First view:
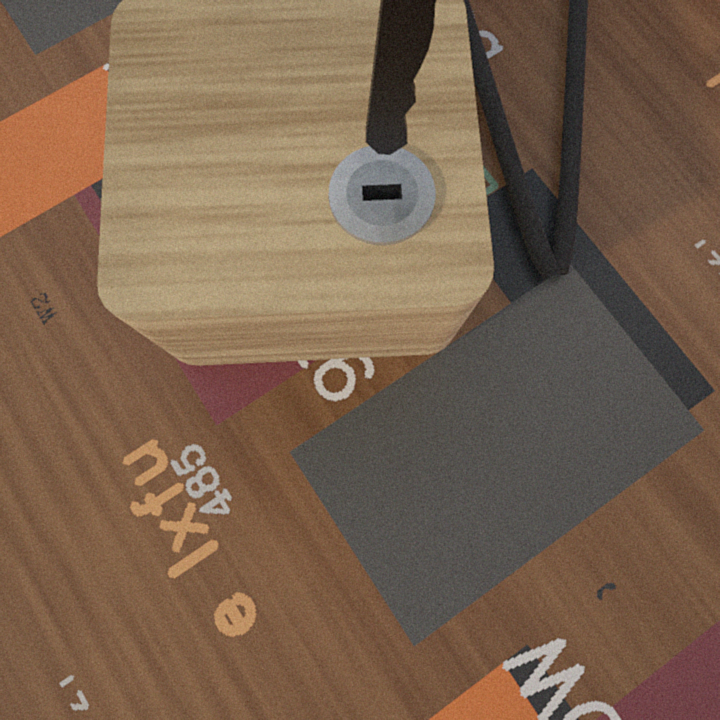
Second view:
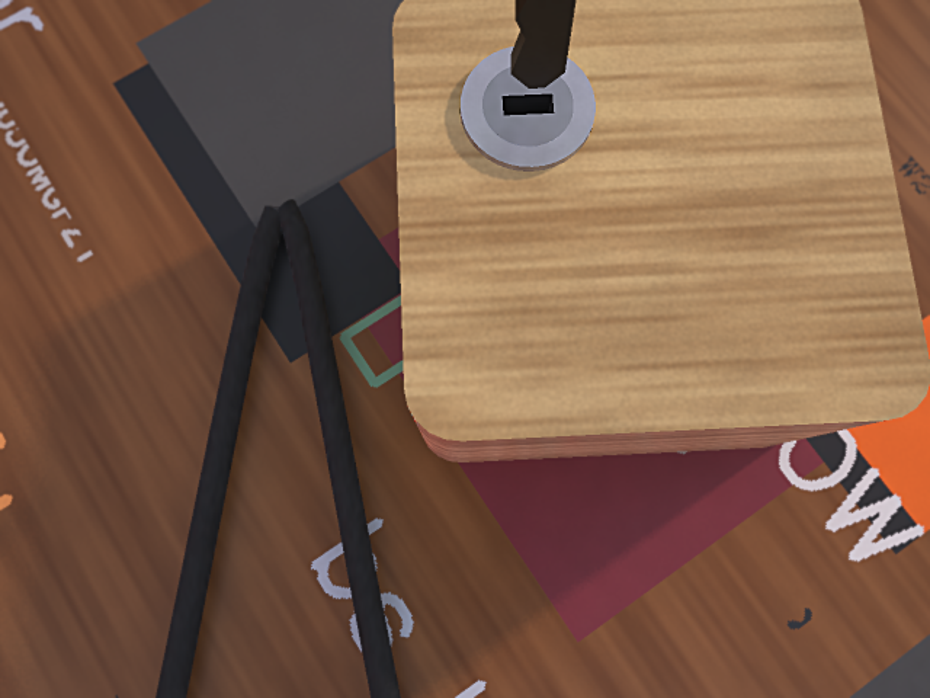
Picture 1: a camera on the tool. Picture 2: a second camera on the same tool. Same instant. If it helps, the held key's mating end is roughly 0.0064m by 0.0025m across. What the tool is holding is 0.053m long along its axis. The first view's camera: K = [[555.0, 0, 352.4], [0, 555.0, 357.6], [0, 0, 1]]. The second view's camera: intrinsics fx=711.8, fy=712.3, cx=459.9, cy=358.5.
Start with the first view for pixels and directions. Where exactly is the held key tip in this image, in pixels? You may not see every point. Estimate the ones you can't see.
[384, 147]
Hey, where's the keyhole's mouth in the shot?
[382, 192]
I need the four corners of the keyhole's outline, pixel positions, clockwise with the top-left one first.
[361, 185], [401, 183], [402, 199], [362, 201]
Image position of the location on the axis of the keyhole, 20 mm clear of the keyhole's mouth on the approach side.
[389, 118]
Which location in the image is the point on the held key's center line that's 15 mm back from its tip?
[396, 79]
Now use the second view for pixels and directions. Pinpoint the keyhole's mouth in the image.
[528, 104]
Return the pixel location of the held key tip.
[536, 79]
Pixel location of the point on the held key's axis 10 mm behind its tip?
[541, 24]
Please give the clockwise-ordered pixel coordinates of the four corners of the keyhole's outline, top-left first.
[502, 96], [552, 93], [554, 113], [503, 115]
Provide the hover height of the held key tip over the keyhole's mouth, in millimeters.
9.4
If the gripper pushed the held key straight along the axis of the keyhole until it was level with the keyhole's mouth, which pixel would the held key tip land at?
[529, 121]
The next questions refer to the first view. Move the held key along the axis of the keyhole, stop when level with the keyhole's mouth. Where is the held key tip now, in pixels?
[381, 179]
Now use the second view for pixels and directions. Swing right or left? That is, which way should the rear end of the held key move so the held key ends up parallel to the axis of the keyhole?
right
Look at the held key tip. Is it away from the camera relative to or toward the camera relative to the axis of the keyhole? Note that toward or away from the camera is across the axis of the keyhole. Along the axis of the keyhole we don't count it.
toward
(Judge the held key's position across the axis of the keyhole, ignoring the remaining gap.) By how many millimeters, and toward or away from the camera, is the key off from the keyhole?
2.4 mm toward the camera.
